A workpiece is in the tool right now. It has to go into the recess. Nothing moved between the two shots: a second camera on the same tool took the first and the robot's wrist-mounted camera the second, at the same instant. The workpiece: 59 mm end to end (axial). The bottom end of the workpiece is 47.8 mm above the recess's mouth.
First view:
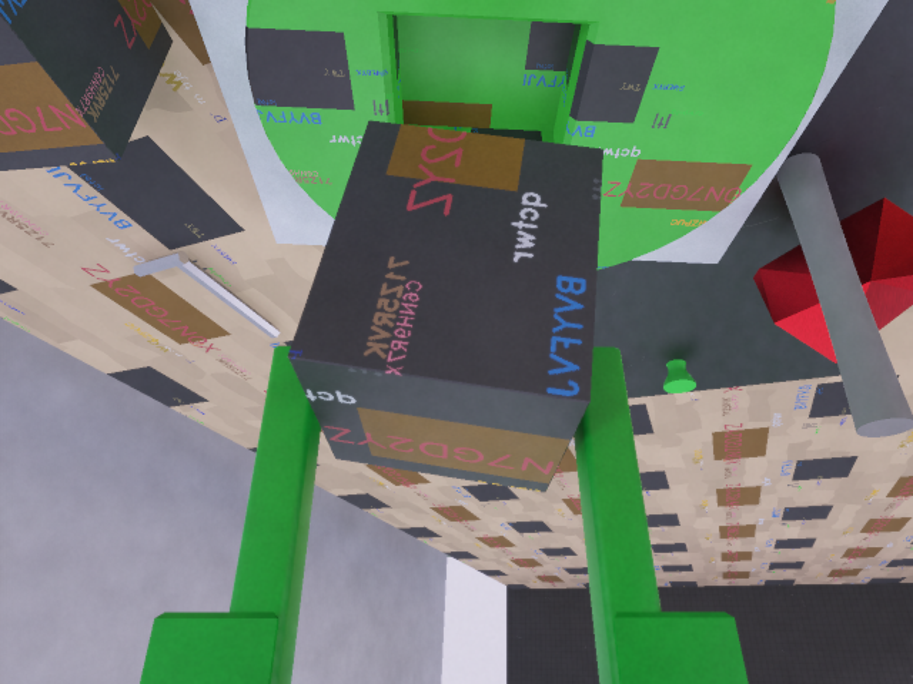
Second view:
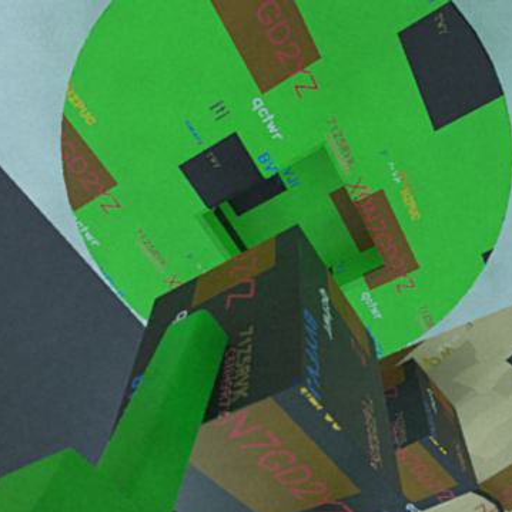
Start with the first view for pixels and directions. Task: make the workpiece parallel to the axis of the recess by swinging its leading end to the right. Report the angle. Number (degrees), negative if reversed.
-6.8

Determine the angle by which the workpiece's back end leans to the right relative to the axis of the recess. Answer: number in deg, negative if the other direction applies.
-6.8

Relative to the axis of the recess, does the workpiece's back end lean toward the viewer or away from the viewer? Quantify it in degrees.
Toward, 0.4°

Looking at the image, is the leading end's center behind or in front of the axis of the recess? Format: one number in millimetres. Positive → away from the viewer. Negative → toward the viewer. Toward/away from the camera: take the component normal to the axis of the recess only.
-7.2

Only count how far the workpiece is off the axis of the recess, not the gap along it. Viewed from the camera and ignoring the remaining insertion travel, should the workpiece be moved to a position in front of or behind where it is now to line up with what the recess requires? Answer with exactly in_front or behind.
behind
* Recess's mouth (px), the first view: x=481, y=109
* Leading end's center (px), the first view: x=479, y=214
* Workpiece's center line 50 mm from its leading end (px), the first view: x=445, y=396
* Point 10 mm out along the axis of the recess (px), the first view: x=481, y=132
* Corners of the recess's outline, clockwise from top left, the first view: x=385, y=18, x=590, y=28, x=556, y=178, x=397, y=171
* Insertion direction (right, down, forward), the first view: [0.04, -0.86, 0.50]
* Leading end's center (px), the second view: x=269, y=319
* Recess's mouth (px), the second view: x=296, y=243
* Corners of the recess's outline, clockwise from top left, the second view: x=200, y=217, x=324, y=147, x=386, y=268, x=273, y=319
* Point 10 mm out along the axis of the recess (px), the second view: x=294, y=255
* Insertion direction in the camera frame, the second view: [0.02, -0.60, 0.80]
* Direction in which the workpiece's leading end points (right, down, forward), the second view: [-0.03, -0.68, 0.73]
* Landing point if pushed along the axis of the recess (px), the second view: x=280, y=251
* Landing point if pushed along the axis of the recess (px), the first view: x=482, y=88
